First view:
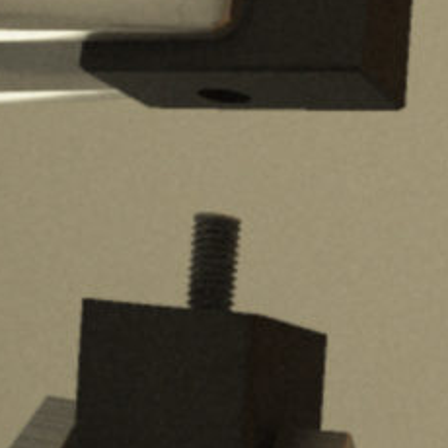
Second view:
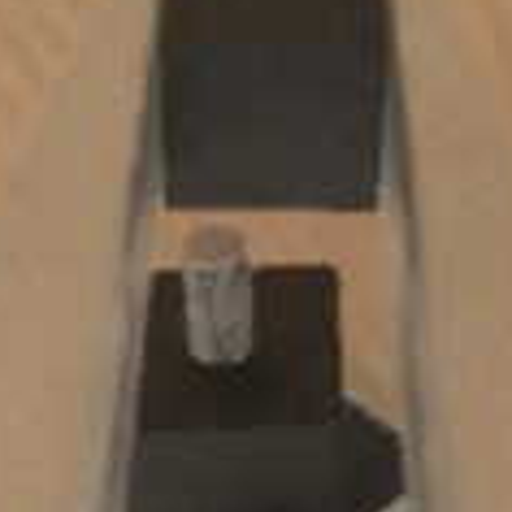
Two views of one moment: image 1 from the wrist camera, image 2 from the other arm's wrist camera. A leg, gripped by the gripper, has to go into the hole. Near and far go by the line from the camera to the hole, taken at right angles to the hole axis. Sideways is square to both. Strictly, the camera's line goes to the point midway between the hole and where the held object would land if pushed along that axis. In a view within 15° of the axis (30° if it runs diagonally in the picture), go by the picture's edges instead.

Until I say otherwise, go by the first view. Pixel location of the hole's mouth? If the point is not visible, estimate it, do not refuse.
(224, 96)
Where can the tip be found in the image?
(217, 217)
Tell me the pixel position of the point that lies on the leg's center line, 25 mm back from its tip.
(202, 433)
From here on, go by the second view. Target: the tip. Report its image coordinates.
(214, 244)
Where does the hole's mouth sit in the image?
(254, 113)
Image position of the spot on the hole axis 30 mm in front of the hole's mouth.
(252, 373)
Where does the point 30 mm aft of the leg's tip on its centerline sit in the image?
(234, 482)
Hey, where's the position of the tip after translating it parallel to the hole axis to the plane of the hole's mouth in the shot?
(213, 119)
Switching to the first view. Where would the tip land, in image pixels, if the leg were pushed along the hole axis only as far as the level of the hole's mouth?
(228, 103)
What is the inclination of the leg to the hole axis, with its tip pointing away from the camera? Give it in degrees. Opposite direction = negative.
3
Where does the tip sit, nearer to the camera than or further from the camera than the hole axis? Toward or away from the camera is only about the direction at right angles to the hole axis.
Further
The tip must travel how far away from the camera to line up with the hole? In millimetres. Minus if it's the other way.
-4
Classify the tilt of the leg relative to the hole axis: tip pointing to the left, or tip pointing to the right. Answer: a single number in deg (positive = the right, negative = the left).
1
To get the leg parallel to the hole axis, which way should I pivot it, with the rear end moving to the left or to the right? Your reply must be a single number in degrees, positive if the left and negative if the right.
-1
